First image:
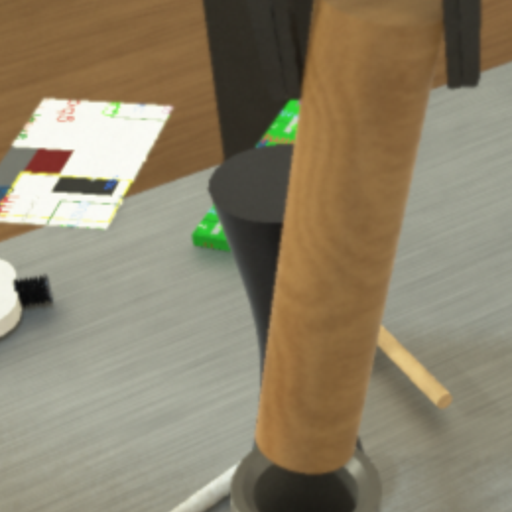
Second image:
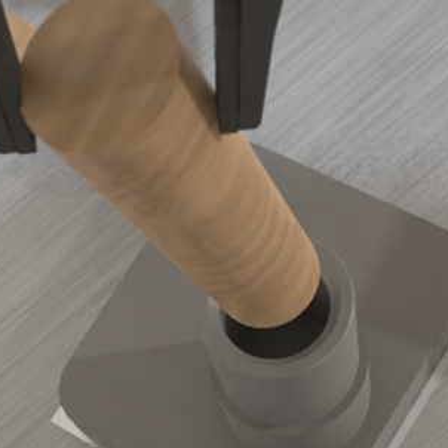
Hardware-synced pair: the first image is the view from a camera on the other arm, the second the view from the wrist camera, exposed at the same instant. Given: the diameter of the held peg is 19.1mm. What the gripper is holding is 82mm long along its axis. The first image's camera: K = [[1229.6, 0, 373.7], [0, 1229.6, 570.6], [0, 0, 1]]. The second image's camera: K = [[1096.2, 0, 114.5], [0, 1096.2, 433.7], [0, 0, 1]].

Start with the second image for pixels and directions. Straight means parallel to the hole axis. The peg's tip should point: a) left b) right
a
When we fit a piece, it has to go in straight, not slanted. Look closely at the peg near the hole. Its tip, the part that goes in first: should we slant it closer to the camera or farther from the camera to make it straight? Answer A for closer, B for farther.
A
